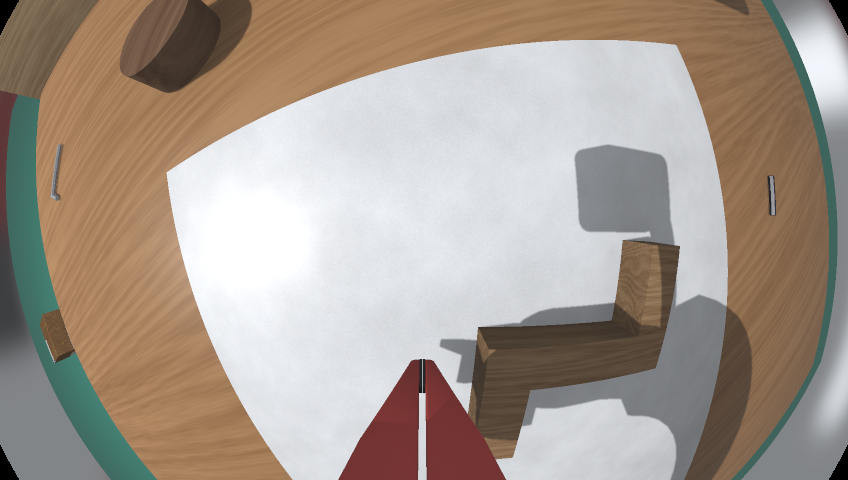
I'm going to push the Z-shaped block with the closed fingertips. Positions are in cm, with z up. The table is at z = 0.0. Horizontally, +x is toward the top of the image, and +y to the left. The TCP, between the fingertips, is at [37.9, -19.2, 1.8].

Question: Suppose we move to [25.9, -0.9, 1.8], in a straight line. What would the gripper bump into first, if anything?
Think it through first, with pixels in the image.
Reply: Path of the gripper's tip: [422, 362] to [185, 461]
Height above the table: 1.8 cm to 1.8 cm
Nothing is in the way.
Answer: Nothing
